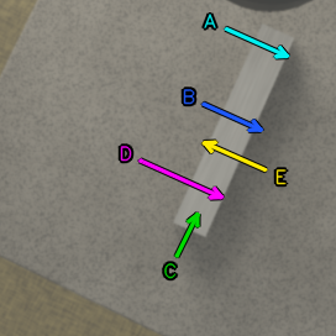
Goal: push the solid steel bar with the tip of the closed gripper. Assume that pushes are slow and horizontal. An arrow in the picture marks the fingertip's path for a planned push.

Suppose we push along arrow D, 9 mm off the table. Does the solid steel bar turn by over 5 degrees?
Yes.

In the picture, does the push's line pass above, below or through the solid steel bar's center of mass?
Below it

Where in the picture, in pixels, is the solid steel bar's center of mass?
(234, 128)

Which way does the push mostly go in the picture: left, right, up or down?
right

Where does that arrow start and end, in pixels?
From (140, 160) to (221, 197)
